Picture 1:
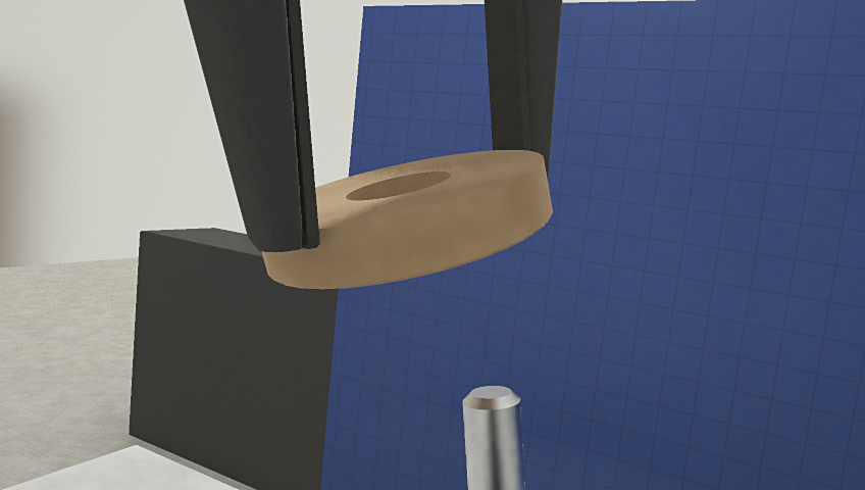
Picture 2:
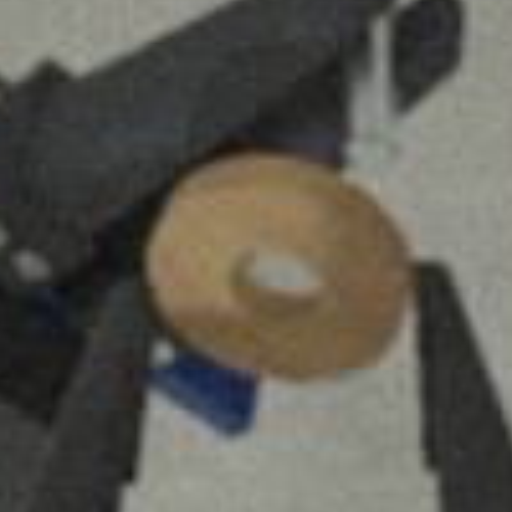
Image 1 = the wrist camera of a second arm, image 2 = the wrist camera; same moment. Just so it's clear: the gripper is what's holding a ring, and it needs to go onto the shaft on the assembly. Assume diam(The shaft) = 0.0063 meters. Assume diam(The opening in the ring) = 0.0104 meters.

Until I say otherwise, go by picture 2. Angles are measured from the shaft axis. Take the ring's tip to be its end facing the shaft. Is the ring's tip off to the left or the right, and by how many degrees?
The right, 12°

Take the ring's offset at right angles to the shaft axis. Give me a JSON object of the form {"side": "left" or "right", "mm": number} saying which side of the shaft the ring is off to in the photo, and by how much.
{"side": "left", "mm": 9.8}

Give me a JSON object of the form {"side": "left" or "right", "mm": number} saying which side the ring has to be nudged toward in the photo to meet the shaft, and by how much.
{"side": "right", "mm": 9.8}
